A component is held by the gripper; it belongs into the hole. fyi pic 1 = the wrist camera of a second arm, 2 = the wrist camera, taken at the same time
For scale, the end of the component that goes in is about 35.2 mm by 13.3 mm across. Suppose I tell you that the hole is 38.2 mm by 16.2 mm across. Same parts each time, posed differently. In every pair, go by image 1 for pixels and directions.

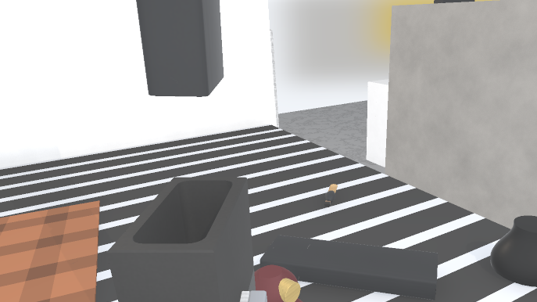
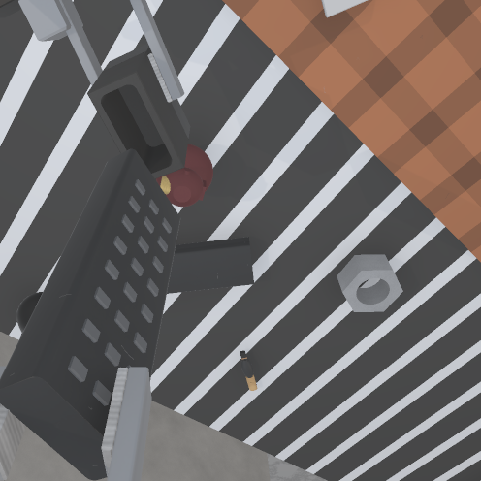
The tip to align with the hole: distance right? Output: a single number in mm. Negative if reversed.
-4.4
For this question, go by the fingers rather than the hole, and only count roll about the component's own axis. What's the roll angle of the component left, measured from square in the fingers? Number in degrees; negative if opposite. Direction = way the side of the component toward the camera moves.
-29
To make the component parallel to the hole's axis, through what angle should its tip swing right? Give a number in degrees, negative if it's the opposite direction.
+2

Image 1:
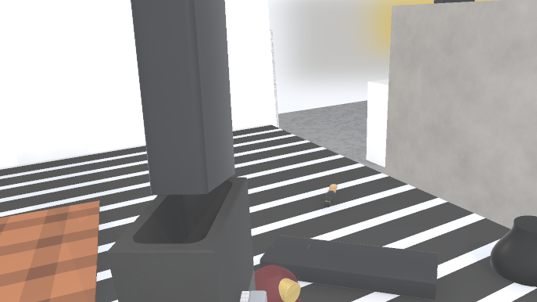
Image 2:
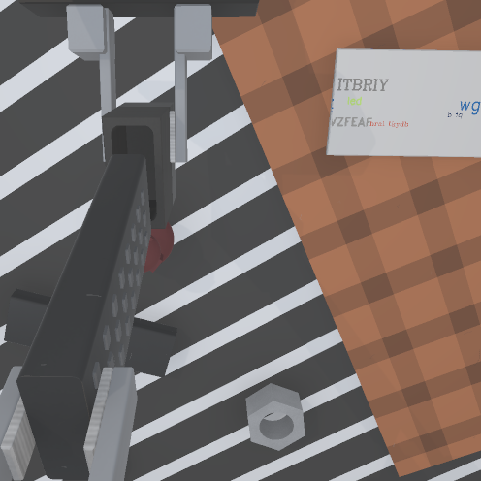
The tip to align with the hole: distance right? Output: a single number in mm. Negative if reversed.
-3.2
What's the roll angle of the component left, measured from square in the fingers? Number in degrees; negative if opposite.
0
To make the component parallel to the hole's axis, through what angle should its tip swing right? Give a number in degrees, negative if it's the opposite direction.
+3
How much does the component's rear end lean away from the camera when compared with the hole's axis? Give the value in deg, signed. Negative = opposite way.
+11
